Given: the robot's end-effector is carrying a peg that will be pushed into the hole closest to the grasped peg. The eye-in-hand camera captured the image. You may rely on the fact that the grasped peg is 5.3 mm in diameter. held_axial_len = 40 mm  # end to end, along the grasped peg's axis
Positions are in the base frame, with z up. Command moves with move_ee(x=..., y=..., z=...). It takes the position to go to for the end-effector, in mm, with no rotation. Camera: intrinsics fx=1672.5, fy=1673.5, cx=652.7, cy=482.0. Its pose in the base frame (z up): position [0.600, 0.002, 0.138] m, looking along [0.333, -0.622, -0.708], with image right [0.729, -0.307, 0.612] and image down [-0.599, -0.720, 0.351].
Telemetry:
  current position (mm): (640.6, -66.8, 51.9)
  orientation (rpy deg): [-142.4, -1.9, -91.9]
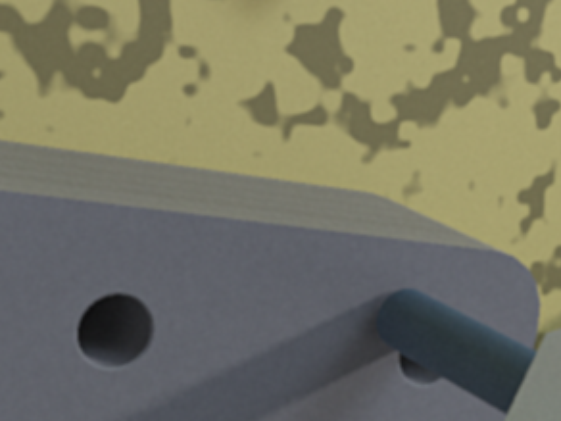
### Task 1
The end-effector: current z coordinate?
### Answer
51.9

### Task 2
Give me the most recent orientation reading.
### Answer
[-142.4, -1.9, -91.9]

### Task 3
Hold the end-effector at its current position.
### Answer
move_ee(x=640.6, y=-66.8, z=51.9)

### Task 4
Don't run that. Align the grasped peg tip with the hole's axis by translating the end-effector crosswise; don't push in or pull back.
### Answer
move_ee(x=641.3, y=-71.4, z=51.9)
